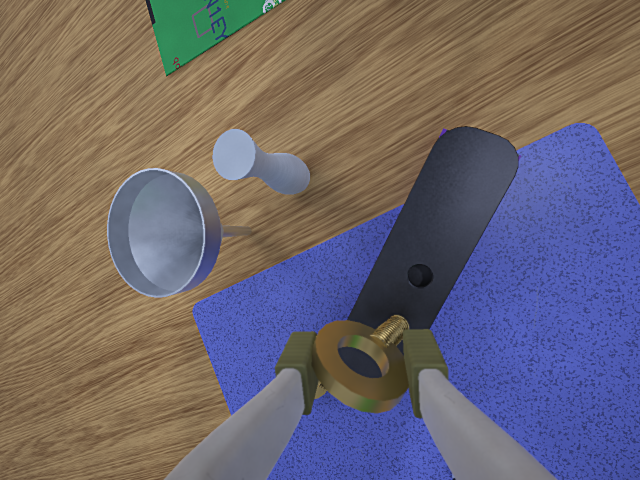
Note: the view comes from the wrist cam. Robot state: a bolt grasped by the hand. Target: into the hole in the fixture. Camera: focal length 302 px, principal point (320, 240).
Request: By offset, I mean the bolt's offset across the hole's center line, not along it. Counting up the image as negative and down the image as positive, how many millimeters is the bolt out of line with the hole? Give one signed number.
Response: +20.4 mm

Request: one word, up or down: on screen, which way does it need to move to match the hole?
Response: up

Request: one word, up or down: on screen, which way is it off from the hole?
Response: down

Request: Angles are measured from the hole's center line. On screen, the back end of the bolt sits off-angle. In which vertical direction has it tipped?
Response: Down

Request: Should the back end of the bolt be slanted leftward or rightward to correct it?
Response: It should be slanted rightward.

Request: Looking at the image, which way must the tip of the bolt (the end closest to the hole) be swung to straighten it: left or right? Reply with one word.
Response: left

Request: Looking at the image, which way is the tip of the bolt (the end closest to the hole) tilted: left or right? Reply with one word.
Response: right

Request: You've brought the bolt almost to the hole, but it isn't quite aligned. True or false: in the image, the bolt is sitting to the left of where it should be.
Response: True
